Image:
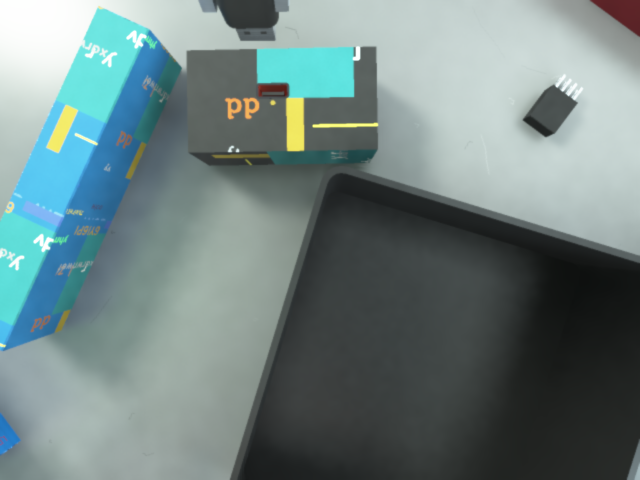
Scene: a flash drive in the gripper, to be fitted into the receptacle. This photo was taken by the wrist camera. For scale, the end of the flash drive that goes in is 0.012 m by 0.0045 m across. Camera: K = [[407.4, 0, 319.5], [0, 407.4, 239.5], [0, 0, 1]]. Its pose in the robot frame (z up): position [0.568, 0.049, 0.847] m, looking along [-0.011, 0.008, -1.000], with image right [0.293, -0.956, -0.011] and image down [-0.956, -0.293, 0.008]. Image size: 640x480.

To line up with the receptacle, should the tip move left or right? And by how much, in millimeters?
Left, 1.6 mm
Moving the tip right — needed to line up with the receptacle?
No
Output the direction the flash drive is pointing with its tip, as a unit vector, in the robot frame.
[0.00, 0.00, -1.00]
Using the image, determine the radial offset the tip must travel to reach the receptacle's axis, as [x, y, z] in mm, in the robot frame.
[-4.7, -1.4, 0.0]
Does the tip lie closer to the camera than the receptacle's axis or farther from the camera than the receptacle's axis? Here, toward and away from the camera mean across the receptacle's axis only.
Farther
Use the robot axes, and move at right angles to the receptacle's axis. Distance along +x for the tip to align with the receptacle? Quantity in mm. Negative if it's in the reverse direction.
-4.7
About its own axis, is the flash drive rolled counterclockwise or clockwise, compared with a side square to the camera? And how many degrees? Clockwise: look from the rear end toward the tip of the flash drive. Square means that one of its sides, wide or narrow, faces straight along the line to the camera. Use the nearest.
Clockwise, 18°
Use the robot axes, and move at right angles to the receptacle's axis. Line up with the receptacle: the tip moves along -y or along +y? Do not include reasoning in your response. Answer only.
-y
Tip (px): (258,34)
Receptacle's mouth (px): (272,90)
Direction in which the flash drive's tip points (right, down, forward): [0.01, -0.01, 1.00]
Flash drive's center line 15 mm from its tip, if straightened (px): (250,9)
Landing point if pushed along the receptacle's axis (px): (272,79)
